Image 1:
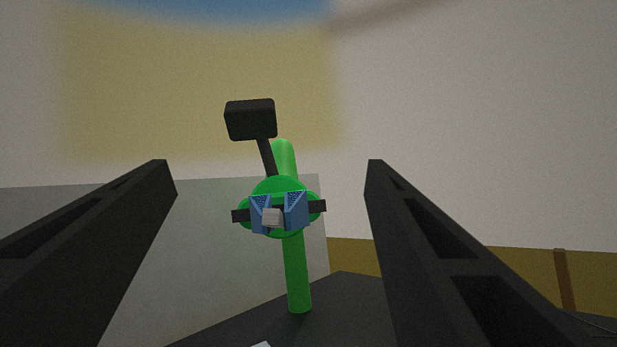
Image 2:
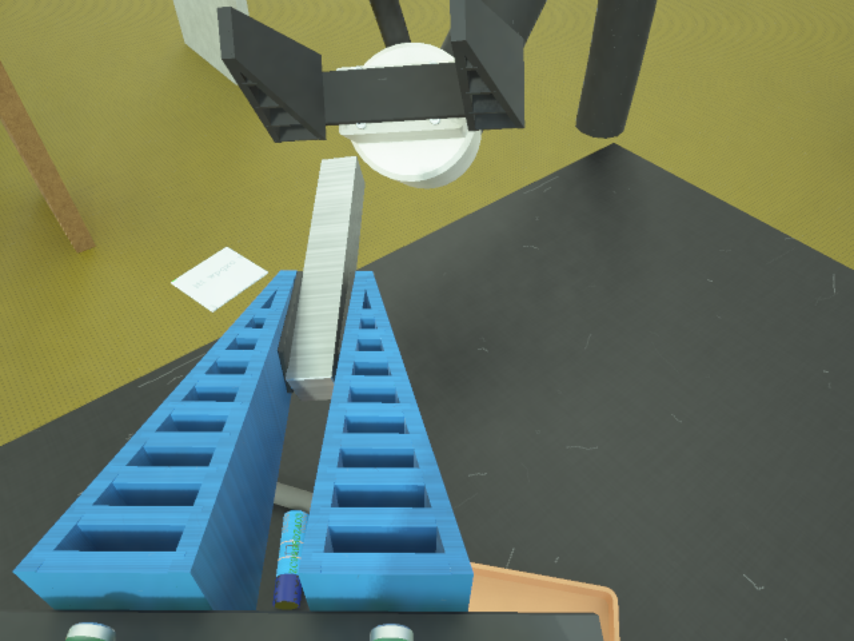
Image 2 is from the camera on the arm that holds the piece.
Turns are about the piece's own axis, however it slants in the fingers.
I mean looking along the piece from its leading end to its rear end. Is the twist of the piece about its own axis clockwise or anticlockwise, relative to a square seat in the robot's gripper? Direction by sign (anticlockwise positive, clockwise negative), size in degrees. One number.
-9

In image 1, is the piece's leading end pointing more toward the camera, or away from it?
Toward

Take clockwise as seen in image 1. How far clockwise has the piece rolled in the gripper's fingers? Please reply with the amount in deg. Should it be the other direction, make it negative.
9

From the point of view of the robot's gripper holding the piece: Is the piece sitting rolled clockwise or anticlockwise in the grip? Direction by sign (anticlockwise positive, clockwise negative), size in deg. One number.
9
